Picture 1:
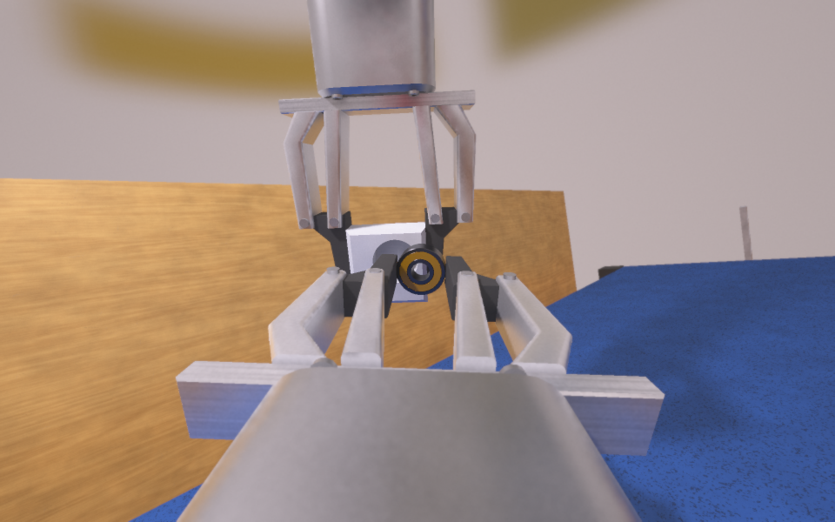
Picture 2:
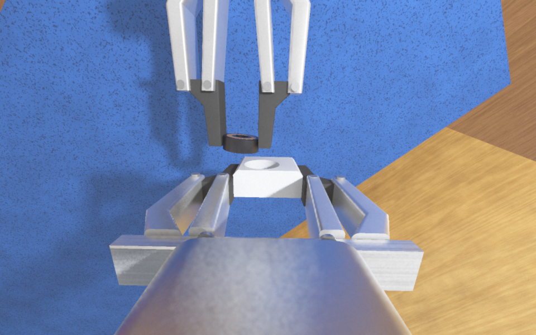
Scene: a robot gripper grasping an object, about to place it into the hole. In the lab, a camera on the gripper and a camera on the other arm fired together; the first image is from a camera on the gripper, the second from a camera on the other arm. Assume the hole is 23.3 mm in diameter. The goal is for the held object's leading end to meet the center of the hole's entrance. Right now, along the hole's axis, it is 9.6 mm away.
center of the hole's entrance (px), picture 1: (395, 261)
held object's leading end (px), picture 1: (422, 266)
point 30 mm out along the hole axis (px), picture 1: (389, 283)
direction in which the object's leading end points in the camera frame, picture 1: [0.11, -0.29, 0.95]
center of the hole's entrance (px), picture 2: (262, 164)
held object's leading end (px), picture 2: (240, 149)
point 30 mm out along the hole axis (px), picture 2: (262, 117)
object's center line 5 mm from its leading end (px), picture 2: (241, 141)
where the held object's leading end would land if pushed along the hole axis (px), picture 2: (241, 163)
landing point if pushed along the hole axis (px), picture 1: (422, 260)

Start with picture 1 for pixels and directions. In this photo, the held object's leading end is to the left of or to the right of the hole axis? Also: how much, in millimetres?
13.5 mm right

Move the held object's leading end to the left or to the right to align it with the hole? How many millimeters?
13.5 mm left

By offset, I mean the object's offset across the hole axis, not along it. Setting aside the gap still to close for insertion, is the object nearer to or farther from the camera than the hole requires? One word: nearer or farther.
nearer

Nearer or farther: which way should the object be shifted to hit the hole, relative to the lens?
Farther

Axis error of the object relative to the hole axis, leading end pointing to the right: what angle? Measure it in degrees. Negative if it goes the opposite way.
5.5

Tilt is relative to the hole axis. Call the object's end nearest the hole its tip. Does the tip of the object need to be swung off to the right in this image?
No.
